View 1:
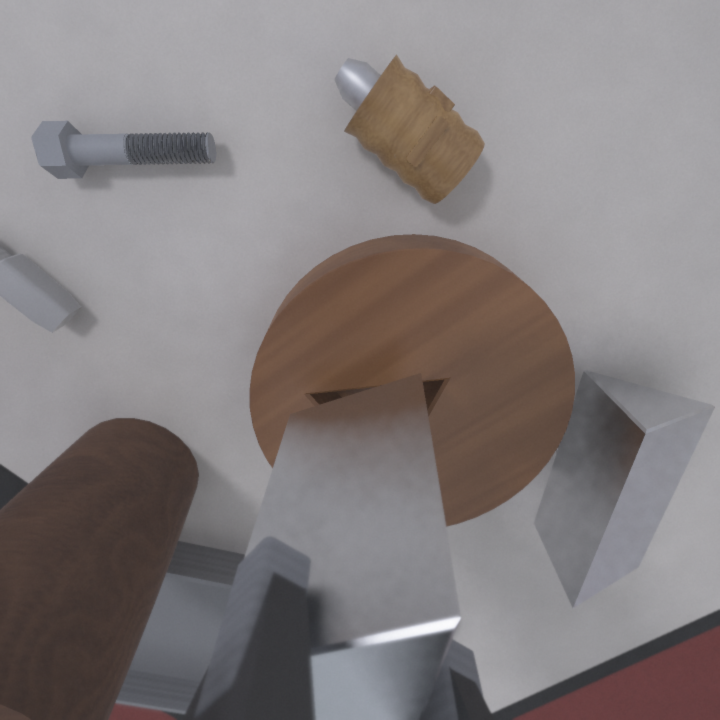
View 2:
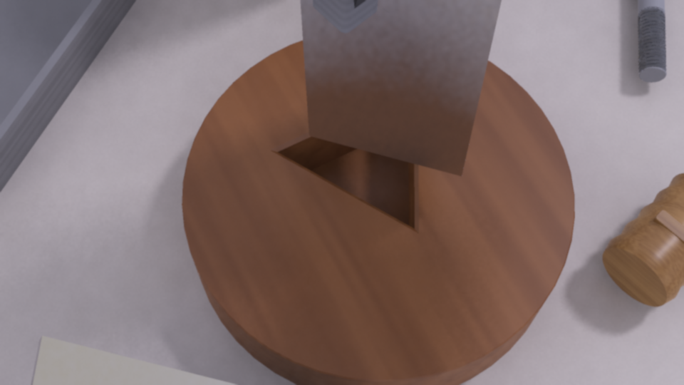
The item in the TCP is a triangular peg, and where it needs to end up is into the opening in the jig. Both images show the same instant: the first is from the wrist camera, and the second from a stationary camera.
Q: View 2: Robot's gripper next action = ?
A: Tilt the triangular peg's rear end 2.6° nearer to the camera, pivoting on its tip. Turn it 14.3° clockwise, as seen from its rear end. Move the triangular peg 6.3 mm to the left and 4.0 mm nearer to the camera. Then slide it straight in.
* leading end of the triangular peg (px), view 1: (368, 424)
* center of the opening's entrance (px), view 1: (380, 421)
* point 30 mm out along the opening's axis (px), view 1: (386, 485)
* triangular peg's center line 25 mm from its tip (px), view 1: (365, 483)
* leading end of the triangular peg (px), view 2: (396, 120)
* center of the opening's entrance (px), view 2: (368, 153)
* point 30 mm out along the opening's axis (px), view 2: (373, 91)
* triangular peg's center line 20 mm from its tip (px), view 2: (401, 73)
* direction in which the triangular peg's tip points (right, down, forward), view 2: [0.00, 0.48, 0.88]
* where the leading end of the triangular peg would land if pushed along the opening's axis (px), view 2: (394, 142)
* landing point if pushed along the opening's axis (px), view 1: (367, 404)
